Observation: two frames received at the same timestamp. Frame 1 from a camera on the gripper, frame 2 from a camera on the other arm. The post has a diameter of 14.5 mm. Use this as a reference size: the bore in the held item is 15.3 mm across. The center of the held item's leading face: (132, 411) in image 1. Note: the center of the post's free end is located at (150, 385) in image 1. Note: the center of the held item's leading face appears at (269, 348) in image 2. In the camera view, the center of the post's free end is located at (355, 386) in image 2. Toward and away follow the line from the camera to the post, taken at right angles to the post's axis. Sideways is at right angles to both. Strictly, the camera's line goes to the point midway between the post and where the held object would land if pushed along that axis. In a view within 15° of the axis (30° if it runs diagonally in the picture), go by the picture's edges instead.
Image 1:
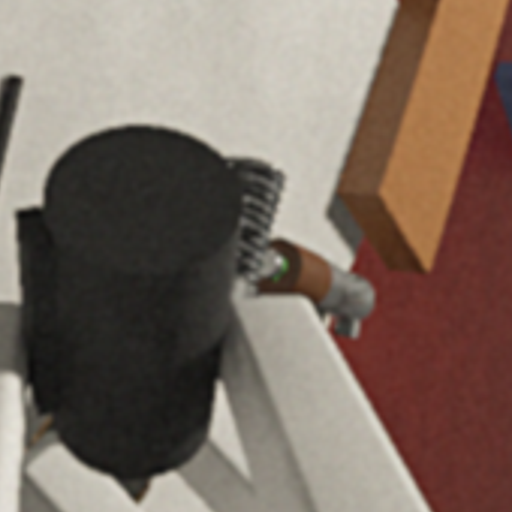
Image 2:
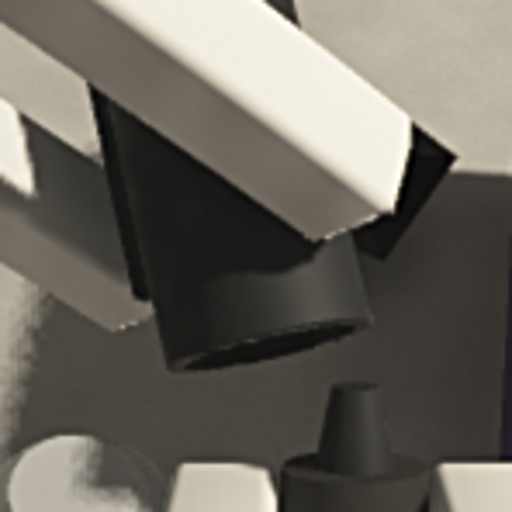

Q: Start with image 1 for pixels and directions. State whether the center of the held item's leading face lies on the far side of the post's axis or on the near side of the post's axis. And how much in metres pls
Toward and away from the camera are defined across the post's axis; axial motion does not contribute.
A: 0.0076 m to the near side
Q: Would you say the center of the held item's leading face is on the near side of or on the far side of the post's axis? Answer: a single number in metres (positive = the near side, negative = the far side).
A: 0.0076
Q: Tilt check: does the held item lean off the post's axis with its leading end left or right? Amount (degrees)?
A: 17° right
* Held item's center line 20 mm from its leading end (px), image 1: (137, 303)
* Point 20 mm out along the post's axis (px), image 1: (221, 289)
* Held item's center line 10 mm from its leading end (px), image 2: (244, 238)
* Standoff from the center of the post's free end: 0.0036 m
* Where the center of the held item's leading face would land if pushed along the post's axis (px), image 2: (270, 389)
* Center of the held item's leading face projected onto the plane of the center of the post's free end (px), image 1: (120, 426)
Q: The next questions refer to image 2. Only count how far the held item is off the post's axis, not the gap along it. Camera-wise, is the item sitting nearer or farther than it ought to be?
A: nearer
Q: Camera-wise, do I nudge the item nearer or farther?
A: farther
